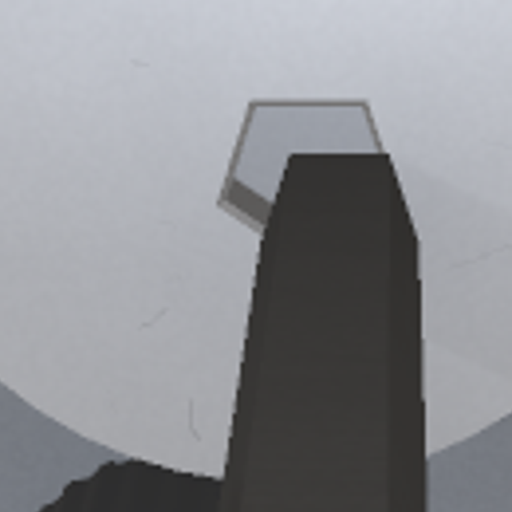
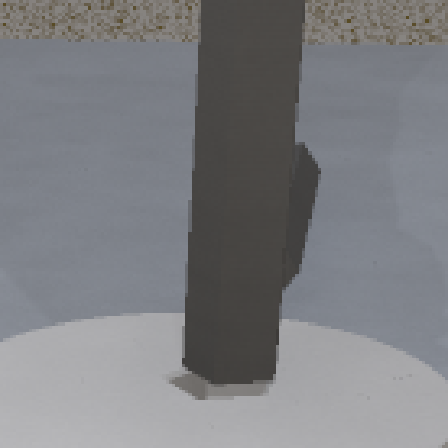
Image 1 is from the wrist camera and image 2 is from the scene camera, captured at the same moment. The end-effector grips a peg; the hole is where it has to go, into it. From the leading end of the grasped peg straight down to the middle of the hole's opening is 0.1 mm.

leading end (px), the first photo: (339, 218)
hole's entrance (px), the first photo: (309, 177)
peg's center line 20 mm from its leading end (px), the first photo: (333, 319)
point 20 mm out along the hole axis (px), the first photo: (299, 274)
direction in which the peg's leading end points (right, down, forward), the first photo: [-0.03, -0.36, 0.93]
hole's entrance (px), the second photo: (221, 379)
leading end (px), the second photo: (233, 368)
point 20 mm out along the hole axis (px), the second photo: (231, 219)
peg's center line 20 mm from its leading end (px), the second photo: (244, 209)
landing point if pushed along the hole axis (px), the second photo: (233, 369)
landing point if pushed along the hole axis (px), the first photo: (339, 217)

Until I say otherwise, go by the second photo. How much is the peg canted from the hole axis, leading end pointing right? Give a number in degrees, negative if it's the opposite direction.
0

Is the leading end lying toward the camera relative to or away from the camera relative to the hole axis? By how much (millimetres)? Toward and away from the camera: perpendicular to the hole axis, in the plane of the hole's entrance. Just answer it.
3.7 mm away

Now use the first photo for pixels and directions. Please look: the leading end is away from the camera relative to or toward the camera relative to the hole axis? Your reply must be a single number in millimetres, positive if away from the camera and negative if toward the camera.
3.0

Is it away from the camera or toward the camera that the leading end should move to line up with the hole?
toward
